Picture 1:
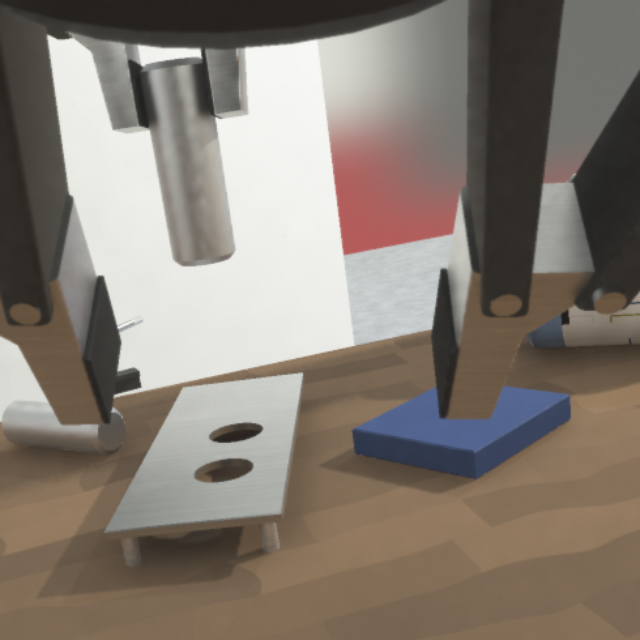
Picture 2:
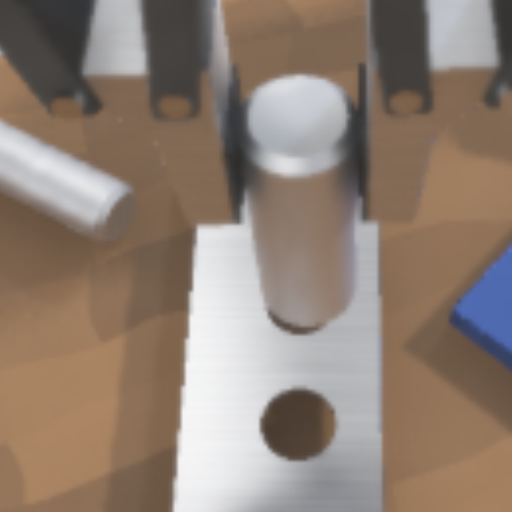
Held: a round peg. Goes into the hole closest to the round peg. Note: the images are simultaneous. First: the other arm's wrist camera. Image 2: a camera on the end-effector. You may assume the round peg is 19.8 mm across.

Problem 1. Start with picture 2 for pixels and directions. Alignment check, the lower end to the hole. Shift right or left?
Left

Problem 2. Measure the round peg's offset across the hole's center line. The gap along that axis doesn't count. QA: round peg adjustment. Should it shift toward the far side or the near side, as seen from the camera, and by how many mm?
Near side, 4.8 mm
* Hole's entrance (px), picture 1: (223,470)
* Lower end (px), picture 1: (205,261)
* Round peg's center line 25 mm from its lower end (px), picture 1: (191,178)
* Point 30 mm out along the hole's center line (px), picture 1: (207,384)
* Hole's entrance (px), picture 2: (298,424)
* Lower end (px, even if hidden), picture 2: (308,287)
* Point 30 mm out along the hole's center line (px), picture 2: (292,381)
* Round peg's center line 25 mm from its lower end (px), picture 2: (304,224)
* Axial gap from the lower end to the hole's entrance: 68.0 mm
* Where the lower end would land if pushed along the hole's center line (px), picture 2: (318,404)
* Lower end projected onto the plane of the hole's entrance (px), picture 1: (241,462)

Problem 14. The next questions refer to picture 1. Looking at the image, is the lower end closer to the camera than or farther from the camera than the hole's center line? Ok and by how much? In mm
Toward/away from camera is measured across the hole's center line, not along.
4.5 mm farther

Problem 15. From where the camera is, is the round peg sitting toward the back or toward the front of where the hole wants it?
back
